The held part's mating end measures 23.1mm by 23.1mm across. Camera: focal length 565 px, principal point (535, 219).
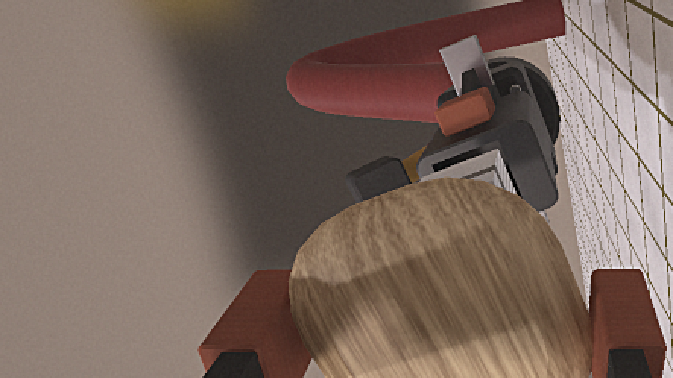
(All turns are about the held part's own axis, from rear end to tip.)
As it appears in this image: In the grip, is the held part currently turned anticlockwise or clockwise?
Anticlockwise
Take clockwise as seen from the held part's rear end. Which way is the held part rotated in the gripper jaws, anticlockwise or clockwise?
Anticlockwise
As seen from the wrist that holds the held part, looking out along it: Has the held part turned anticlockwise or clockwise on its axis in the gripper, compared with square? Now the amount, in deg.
Anticlockwise, 21°
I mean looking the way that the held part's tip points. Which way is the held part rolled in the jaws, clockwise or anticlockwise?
Anticlockwise
